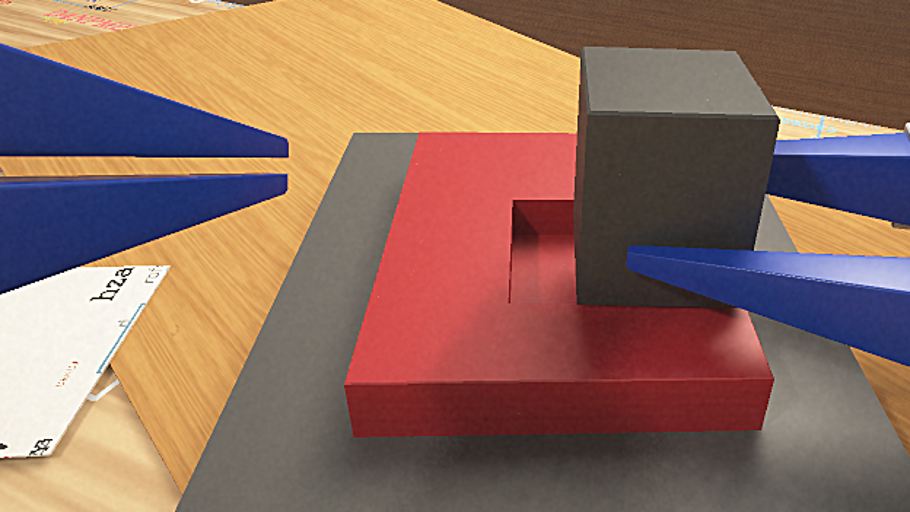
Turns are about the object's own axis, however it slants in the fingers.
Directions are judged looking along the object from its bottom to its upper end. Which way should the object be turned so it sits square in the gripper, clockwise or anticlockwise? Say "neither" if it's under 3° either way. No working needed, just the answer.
anticlockwise
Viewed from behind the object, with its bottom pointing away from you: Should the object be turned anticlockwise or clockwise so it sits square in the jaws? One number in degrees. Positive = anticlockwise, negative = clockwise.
-12
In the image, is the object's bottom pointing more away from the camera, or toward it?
away
